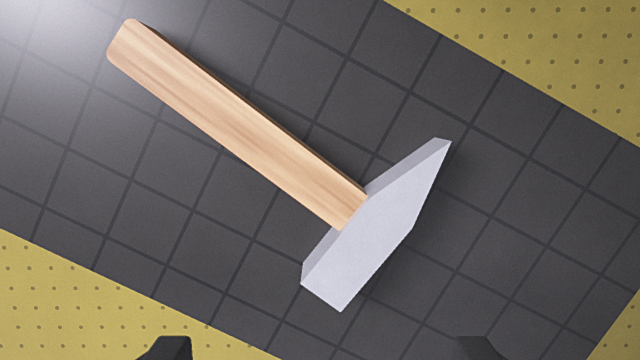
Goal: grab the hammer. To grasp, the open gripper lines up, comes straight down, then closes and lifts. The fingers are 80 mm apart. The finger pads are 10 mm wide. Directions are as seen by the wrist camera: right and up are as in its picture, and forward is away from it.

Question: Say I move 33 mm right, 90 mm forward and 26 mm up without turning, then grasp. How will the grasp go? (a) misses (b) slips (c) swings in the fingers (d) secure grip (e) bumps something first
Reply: a

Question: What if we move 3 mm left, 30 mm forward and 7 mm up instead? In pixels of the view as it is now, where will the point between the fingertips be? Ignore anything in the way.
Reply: (315, 299)

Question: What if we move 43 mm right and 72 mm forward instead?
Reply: (404, 285)

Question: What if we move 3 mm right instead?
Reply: (332, 354)

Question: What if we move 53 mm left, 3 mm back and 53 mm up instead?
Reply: (147, 182)

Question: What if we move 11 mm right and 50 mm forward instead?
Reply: (346, 300)

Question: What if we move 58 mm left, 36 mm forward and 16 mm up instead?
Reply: (180, 272)
